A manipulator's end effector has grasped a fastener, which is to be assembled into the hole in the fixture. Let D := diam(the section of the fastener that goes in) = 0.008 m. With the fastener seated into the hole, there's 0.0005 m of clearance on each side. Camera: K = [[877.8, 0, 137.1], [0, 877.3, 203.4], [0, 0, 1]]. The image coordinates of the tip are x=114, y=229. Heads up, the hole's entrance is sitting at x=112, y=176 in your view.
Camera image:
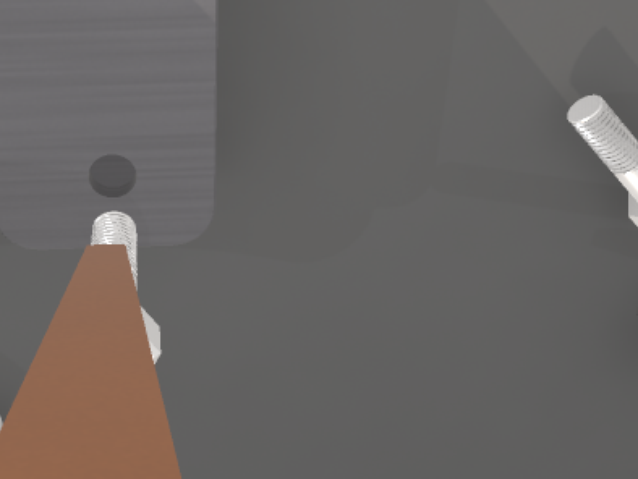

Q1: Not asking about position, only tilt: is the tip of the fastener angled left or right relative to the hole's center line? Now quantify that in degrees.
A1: 0°
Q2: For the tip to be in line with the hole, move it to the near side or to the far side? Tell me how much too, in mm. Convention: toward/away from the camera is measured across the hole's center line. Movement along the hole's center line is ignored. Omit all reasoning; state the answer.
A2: 4.1 mm to the near side
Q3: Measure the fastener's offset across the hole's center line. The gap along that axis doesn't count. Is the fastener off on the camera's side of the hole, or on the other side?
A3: the other side
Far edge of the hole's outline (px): x=111, y=197
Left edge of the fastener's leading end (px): x=92, y=228
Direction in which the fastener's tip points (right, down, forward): [-0.01, -0.47, 0.88]
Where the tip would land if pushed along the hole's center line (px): x=115, y=195
